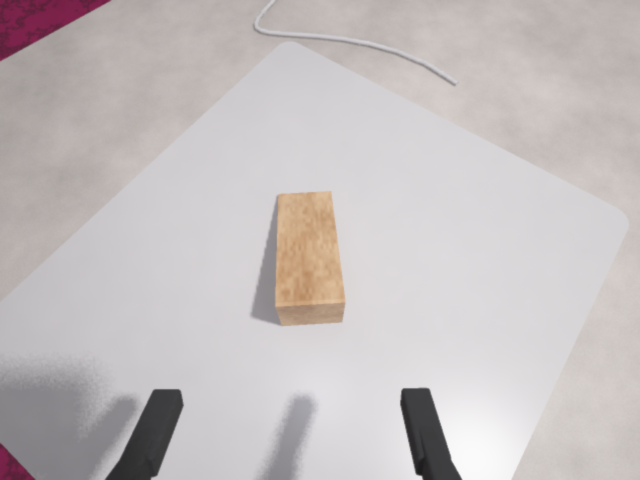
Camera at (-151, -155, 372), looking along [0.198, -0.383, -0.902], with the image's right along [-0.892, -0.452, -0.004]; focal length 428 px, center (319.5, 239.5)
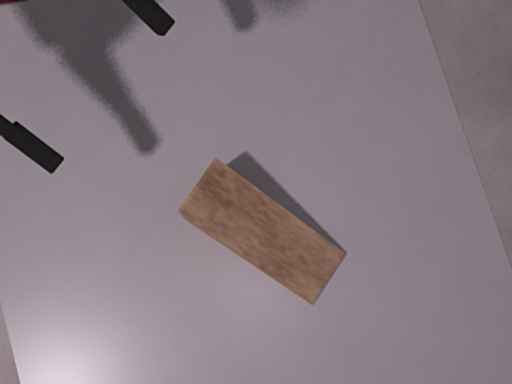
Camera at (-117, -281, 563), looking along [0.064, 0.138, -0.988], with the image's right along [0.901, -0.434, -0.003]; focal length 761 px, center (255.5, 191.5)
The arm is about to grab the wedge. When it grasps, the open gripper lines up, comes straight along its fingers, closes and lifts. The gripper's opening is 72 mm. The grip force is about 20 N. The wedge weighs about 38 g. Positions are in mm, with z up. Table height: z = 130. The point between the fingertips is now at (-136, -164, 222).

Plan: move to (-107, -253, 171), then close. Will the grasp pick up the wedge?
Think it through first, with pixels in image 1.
Open fingertips: (262, 222) and (398, 221)
Their height above the table: 41 mm
Way in: clear.
Between the pads: nothing. They close 17 mm to the side of it.
Answer: No

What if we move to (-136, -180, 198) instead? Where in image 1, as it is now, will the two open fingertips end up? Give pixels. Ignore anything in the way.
(223, 364) and (406, 363)

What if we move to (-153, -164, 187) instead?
(245, 427) and (427, 426)
